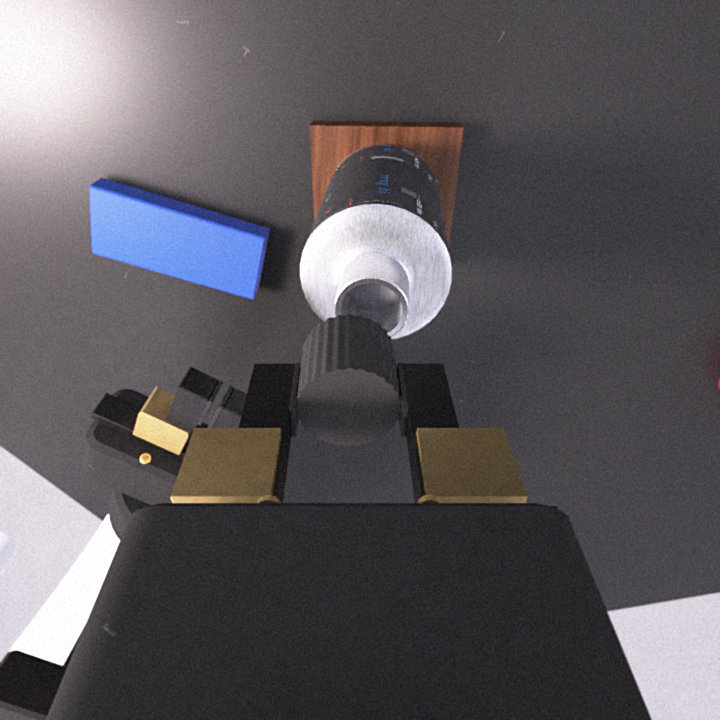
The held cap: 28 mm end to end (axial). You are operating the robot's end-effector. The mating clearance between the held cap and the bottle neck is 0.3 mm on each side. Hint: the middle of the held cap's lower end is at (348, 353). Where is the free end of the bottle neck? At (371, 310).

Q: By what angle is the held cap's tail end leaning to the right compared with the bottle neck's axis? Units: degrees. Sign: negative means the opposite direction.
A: 5
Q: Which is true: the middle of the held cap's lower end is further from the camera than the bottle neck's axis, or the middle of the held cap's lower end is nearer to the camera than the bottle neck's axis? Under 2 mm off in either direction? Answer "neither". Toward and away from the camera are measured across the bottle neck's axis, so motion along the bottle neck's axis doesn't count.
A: further
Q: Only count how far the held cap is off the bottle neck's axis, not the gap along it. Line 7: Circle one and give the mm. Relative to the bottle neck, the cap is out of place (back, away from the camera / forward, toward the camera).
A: Back, away from the camera, 8 mm
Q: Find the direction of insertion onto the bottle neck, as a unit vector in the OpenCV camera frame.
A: [0.09, -0.60, 0.79]
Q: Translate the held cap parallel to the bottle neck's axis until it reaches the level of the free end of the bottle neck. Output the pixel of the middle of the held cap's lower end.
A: (352, 327)
